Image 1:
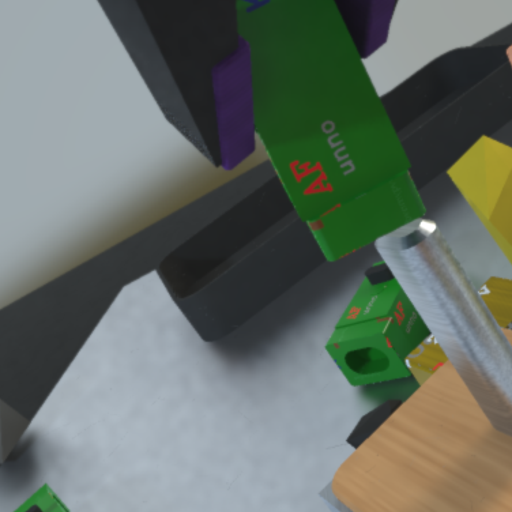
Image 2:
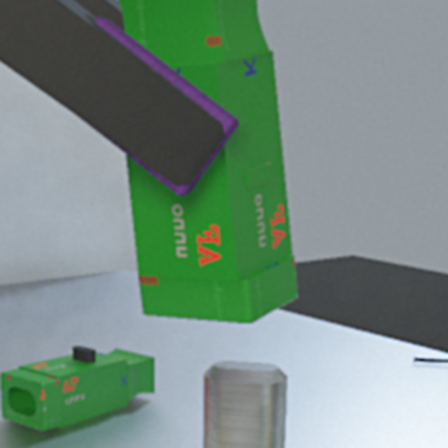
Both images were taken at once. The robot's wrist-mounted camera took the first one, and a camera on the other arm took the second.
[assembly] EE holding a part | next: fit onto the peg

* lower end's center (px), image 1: [361, 216]
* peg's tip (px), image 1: [399, 226]
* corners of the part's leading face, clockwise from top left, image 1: [304, 218], [388, 175], [428, 213], [329, 264]
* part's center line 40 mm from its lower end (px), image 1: [273, 32]
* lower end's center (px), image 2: [220, 306]
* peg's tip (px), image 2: [245, 365]
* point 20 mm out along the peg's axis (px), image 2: [247, 268]
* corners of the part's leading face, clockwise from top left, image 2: [139, 315], [192, 289], [300, 296], [251, 325]
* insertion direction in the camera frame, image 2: [-0.01, 0.96, 0.29]
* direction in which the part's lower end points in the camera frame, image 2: [0.11, 0.93, 0.35]
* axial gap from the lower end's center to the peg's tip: 10.1 mm
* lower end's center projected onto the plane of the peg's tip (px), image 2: [219, 353]
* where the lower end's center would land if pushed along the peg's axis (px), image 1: [387, 256]
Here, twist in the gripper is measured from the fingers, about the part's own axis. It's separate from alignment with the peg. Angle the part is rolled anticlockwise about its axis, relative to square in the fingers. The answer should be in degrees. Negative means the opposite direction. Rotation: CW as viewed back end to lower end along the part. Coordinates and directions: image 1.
-21
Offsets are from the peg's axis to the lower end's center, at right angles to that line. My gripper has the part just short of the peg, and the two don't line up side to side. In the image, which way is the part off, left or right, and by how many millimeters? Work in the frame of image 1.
Left, 5.3 mm
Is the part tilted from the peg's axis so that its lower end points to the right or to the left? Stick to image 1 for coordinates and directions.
left
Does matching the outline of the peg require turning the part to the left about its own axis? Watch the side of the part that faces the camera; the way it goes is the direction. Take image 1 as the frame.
no
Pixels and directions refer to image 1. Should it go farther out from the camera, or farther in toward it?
Farther out from the camera, 10.2 mm.
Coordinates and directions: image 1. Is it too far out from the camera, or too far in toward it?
Too far in toward the camera, 10.2 mm.
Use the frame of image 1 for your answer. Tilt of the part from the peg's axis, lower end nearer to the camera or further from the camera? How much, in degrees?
further, 3°
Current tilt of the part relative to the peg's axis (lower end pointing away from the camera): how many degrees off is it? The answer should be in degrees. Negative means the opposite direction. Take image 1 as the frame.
3
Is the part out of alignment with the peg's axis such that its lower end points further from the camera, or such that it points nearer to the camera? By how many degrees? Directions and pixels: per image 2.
further, 4°
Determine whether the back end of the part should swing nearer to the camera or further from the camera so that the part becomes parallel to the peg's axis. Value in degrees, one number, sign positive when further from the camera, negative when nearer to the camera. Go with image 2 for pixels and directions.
4
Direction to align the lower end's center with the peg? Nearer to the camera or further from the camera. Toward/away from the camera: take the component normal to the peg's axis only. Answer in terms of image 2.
nearer
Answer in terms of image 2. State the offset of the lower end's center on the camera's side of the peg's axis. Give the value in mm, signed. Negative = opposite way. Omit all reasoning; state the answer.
-10.1
